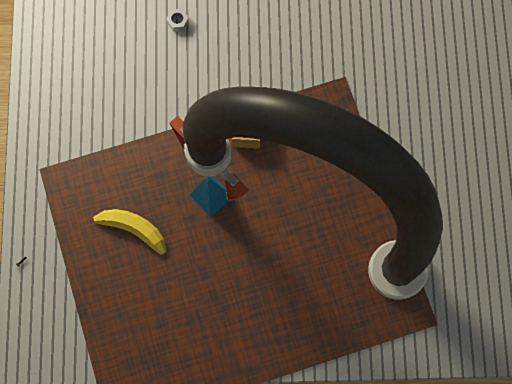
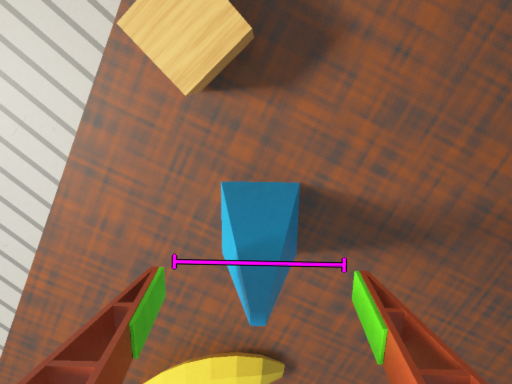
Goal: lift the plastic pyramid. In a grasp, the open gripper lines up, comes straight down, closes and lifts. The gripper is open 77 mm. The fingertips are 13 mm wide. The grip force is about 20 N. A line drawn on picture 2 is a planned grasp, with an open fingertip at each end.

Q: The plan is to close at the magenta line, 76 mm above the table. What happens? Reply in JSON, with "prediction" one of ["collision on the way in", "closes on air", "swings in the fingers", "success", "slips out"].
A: {"prediction": "success"}
